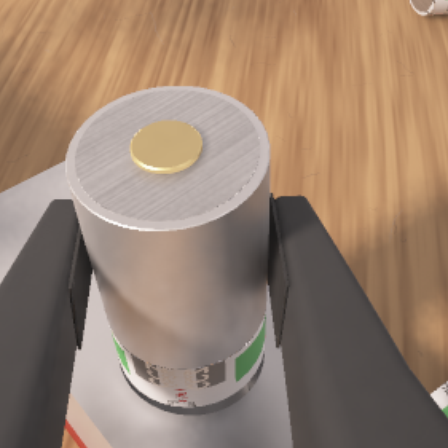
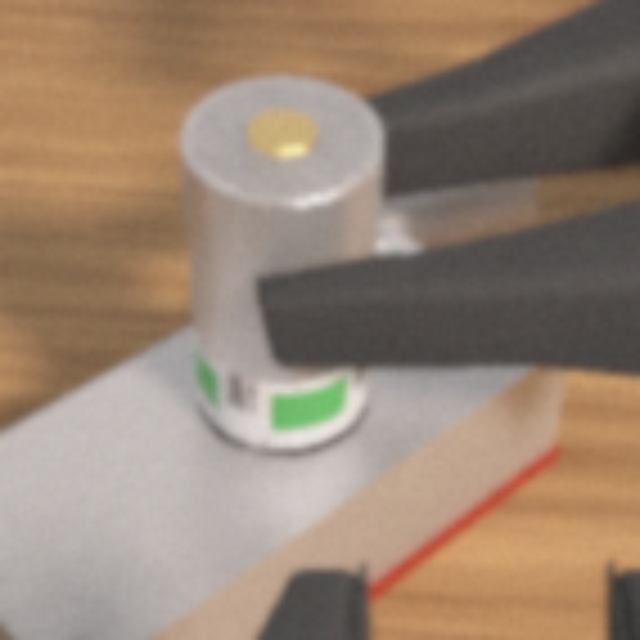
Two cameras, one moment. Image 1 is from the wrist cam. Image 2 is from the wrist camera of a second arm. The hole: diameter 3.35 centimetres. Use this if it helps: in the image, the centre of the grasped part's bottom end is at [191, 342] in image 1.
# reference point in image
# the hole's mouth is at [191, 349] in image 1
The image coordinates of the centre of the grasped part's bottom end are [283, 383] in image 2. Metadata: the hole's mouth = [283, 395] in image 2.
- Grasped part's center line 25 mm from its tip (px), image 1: [183, 279]
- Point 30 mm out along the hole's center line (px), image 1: [196, 274]
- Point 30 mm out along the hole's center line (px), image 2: [281, 277]
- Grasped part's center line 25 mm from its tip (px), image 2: [282, 292]
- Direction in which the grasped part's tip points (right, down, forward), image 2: [-0.03, 0.68, 0.73]
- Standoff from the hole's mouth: 3 mm
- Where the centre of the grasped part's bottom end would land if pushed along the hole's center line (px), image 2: [283, 395]
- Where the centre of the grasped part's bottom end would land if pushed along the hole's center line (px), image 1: [190, 349]
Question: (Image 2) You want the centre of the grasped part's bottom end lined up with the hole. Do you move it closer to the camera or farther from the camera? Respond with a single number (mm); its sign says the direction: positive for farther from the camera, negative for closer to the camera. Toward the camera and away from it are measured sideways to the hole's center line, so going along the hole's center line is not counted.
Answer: 0
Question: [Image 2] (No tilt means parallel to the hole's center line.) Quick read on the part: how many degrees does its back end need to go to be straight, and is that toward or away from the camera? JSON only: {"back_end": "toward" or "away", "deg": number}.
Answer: {"back_end": "away", "deg": 5}
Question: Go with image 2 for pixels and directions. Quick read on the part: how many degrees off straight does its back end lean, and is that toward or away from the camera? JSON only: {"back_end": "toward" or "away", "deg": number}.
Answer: {"back_end": "toward", "deg": 5}
